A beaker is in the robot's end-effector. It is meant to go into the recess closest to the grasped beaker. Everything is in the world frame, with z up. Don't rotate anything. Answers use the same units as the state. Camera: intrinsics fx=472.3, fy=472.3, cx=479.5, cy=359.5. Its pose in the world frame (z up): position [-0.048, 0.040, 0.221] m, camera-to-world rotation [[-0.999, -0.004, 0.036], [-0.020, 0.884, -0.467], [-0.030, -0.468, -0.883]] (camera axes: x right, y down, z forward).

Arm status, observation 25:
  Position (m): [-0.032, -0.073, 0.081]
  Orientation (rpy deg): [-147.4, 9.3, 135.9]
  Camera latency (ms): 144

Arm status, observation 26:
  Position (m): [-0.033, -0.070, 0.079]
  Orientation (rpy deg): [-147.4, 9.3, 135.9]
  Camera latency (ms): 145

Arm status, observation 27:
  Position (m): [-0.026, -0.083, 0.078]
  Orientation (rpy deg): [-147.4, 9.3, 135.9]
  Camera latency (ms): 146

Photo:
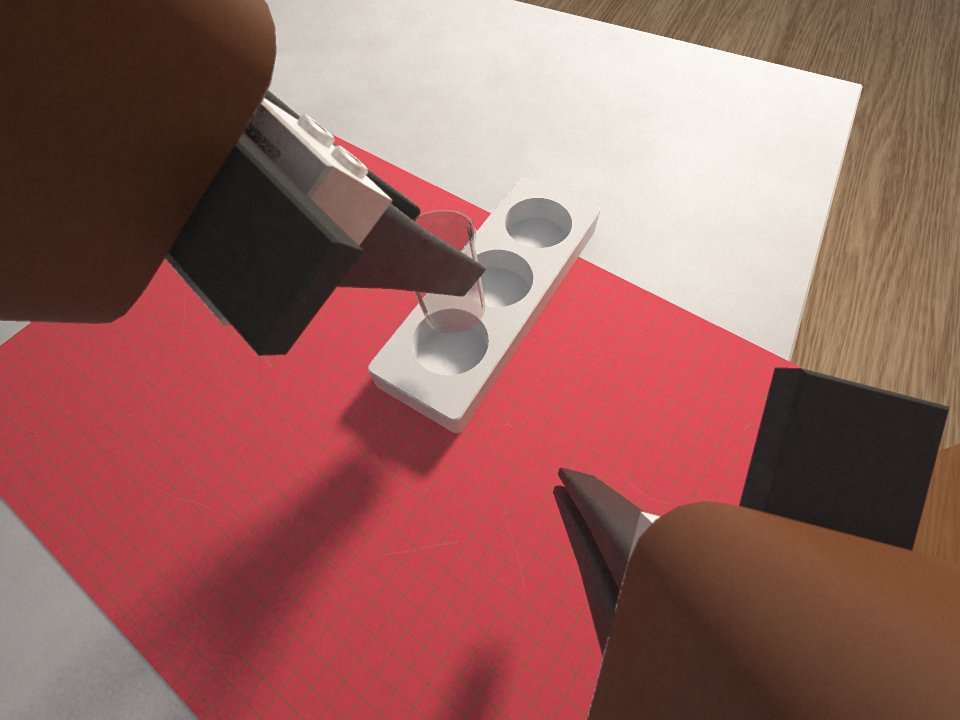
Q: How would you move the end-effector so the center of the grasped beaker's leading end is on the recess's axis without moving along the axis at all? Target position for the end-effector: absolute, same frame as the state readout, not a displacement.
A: [-0.021, -0.085, 0.078]
